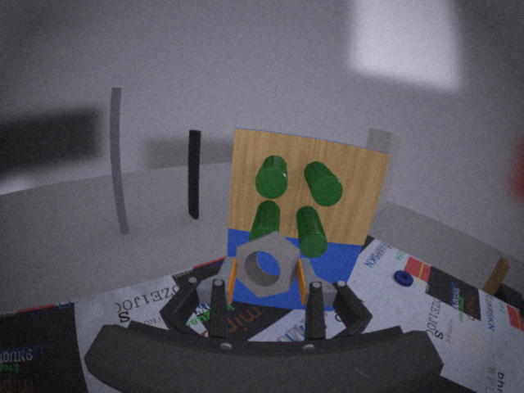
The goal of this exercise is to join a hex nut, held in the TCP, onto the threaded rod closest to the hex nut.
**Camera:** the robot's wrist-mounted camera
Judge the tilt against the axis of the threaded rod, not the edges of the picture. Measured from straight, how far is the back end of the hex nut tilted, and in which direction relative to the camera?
15°, toward the camera
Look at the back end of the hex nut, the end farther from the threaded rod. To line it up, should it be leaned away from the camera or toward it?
Away
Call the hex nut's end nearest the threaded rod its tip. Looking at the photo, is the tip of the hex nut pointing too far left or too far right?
It's pointing too far right.
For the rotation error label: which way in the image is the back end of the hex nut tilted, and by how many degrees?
Left, 20°
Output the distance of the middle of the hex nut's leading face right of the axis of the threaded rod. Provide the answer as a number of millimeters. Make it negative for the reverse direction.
9.0
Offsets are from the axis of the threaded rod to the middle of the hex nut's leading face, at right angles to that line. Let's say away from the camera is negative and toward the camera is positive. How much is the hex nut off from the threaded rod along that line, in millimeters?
-5.3 mm
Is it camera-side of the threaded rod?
No.
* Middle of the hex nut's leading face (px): (273, 259)
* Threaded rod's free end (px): (263, 240)
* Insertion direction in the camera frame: [0.10, -0.34, 0.94]
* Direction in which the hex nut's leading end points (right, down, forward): [0.40, -0.04, 0.91]
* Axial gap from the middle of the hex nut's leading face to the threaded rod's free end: 16.2 mm
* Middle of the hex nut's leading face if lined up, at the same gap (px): (261, 252)
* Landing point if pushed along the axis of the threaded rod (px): (274, 247)
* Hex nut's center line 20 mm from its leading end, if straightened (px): (271, 277)
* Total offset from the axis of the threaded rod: 10.5 mm
